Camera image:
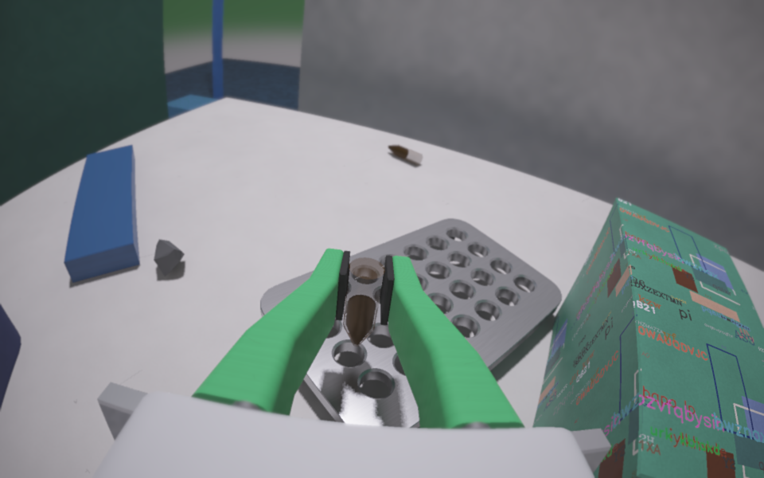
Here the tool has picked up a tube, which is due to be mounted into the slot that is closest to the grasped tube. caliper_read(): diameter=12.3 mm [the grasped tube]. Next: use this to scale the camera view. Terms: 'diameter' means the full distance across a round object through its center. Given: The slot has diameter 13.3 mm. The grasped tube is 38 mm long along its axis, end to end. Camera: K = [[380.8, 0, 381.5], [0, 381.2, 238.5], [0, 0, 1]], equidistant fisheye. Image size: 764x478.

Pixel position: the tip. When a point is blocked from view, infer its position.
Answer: [356, 343]
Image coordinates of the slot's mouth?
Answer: [349, 353]
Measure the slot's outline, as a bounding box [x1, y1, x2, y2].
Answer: [333, 341, 364, 365]
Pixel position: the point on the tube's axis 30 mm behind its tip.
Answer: [364, 286]
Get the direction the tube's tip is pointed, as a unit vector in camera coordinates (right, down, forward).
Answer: [-0.14, 0.84, 0.52]
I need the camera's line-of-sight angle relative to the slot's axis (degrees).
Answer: 37 degrees
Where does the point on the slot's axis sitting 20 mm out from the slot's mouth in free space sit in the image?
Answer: [352, 323]
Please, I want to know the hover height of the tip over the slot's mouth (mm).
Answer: 10.7 mm
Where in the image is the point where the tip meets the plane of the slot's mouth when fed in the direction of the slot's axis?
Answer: [354, 359]
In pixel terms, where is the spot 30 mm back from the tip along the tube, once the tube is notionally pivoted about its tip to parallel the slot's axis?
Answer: [363, 290]
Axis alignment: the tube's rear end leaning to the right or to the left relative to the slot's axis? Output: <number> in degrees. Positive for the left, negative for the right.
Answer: -1
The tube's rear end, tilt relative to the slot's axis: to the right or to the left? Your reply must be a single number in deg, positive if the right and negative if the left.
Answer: 1
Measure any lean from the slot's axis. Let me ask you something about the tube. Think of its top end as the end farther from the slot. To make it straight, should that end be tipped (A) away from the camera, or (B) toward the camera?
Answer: B
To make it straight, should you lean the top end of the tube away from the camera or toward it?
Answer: toward
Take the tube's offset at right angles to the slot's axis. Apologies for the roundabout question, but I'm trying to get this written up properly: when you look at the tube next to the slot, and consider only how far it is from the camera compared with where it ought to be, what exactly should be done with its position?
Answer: Move it farther from the camera
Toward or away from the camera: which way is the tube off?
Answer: Toward the camera
